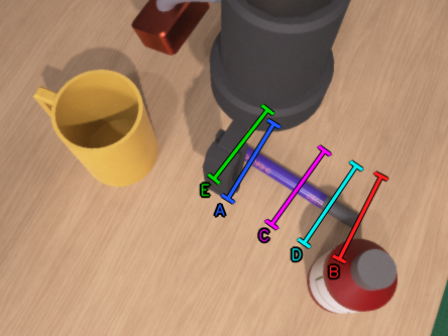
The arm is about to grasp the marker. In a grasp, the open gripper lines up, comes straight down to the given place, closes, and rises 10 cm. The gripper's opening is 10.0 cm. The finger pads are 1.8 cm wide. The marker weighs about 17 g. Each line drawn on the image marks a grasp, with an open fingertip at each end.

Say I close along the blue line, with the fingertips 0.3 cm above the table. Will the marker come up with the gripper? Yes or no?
Yes
